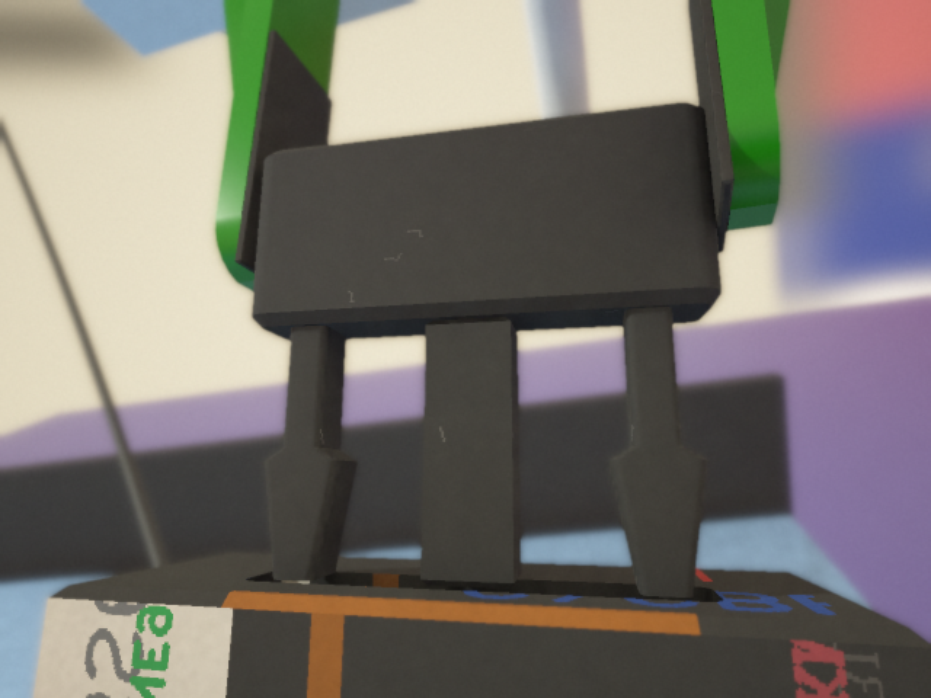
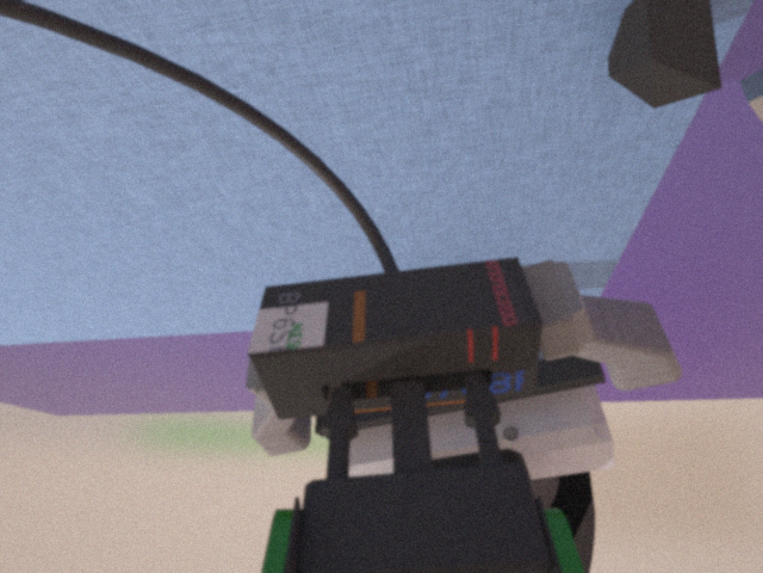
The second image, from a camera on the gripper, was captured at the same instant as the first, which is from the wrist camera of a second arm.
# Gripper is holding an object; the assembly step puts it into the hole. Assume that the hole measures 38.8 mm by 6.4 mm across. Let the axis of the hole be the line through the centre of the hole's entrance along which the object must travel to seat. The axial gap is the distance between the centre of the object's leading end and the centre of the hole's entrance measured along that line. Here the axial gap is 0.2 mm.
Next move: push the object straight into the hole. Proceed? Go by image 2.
Yes. It's lined up and straight, so guide it straight in.

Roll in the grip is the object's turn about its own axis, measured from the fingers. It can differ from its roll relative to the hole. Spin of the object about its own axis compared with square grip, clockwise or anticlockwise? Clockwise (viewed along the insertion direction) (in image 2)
Anticlockwise

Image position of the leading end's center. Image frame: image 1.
(472, 582)

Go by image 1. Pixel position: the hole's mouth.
(470, 583)

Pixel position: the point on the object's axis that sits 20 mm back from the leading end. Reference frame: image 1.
(473, 347)

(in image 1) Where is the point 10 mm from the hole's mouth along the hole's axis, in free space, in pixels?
(470, 462)

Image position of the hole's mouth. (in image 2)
(406, 386)

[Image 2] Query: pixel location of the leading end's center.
(408, 387)

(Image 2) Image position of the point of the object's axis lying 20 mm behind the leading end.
(413, 469)

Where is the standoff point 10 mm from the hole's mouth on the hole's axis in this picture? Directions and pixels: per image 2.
(409, 424)

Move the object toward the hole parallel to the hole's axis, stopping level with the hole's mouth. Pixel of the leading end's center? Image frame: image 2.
(408, 386)

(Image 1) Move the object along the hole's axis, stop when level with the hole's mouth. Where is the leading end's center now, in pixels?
(472, 584)

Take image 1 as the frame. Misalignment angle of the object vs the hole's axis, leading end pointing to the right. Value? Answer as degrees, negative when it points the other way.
0
